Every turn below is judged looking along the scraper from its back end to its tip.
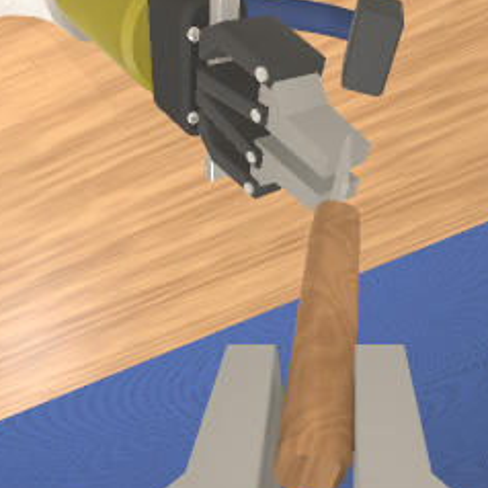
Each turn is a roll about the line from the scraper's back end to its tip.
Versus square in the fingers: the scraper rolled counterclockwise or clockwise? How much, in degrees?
13.9° clockwise
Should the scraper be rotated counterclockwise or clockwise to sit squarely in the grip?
Counterclockwise
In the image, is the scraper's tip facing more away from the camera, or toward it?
Away
